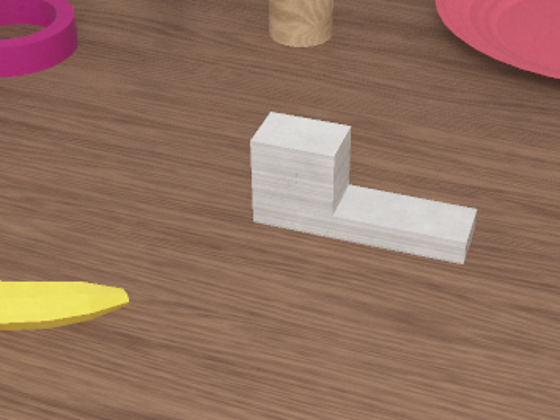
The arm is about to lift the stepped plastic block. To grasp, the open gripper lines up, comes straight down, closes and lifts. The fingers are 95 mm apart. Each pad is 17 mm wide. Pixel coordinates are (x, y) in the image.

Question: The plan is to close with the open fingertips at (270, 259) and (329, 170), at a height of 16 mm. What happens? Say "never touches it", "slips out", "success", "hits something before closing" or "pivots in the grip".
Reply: success
